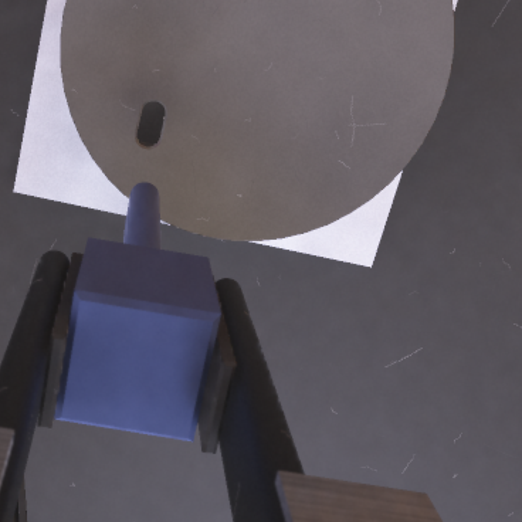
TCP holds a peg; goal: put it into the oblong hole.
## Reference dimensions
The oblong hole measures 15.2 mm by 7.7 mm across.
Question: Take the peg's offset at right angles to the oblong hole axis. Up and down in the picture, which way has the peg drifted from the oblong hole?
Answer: Down
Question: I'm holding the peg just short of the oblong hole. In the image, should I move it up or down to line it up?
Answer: up
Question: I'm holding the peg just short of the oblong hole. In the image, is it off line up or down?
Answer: down
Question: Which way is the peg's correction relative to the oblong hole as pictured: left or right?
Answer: Right
